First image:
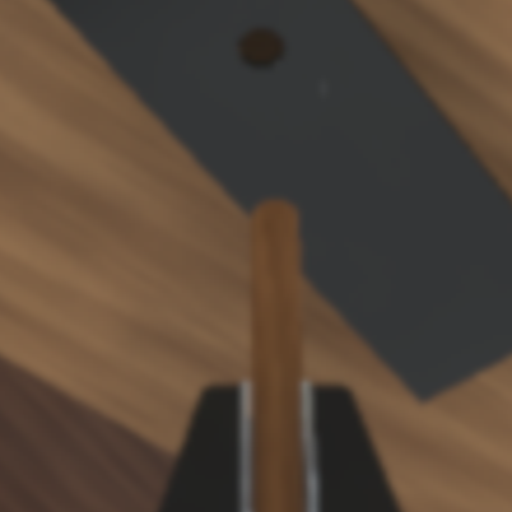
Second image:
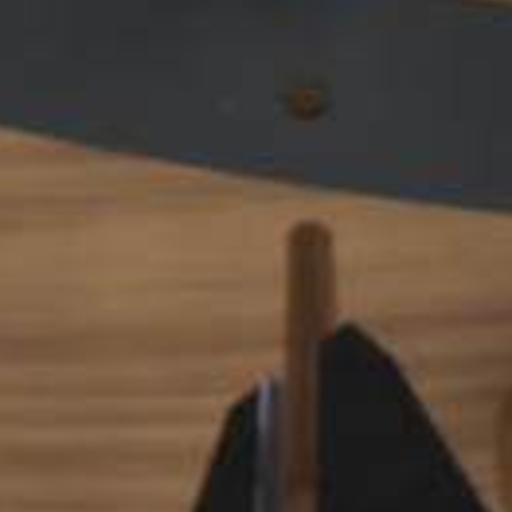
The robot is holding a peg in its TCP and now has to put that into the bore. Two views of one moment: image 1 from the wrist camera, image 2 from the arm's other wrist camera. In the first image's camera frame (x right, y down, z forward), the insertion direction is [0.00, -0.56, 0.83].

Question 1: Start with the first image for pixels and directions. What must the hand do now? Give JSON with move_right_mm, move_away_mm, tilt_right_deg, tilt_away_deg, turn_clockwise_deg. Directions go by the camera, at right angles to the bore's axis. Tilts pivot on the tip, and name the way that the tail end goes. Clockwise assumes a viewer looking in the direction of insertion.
{"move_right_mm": -1.0, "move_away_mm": 0.5, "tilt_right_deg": 1, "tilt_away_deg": -2, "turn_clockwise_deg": 0}

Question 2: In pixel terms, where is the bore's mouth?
[261, 49]

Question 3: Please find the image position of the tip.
[275, 218]

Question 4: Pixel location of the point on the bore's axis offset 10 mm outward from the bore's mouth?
[262, 90]

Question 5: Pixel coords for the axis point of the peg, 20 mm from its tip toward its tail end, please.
[276, 345]

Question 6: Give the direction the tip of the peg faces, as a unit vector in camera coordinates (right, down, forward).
[0.01, -0.59, 0.80]

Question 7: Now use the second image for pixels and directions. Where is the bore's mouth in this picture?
[306, 98]

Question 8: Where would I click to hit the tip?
[310, 241]

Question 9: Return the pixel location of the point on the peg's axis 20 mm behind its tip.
[311, 335]

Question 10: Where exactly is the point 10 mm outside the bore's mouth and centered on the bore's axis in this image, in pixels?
[307, 129]

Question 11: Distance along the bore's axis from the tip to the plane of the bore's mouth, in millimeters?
37.1 mm

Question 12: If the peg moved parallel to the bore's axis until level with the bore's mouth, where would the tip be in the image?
[303, 105]

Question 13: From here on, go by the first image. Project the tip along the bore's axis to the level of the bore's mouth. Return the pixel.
[268, 45]

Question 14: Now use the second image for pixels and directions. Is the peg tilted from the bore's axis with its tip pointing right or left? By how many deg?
1° right
